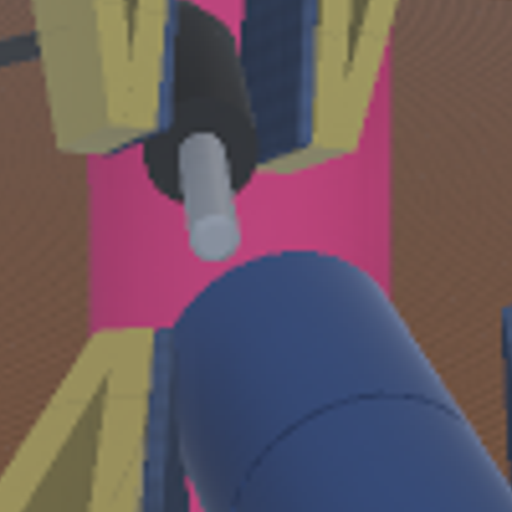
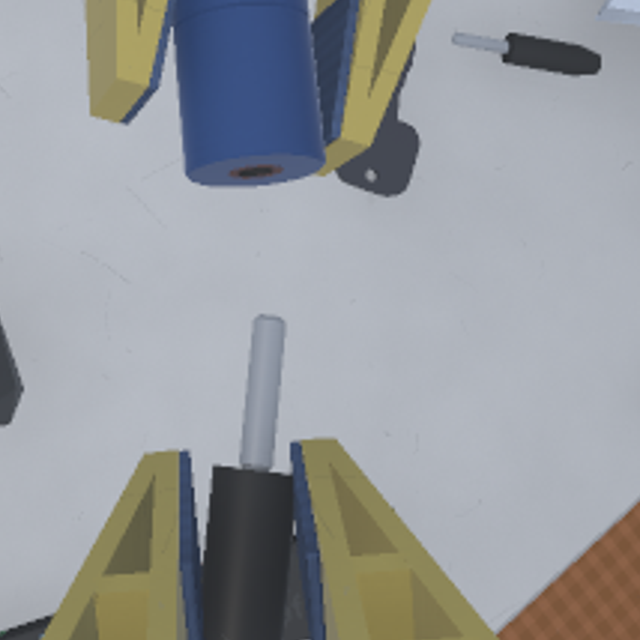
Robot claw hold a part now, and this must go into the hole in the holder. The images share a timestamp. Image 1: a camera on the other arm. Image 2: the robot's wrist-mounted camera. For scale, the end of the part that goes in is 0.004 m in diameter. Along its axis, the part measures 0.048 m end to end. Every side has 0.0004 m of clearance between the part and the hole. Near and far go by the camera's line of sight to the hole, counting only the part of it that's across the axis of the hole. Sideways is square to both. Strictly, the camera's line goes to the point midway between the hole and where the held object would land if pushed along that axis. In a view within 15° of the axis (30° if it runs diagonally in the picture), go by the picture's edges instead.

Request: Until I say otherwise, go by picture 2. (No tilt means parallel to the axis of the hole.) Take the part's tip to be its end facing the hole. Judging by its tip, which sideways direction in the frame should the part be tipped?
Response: Left
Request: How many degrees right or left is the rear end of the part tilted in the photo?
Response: 11° left.
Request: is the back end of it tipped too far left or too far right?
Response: left
